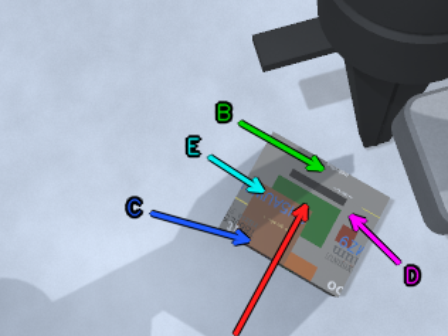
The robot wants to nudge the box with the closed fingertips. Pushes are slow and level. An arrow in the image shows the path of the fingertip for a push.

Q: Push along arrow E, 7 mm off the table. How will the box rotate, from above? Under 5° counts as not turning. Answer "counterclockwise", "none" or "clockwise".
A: none
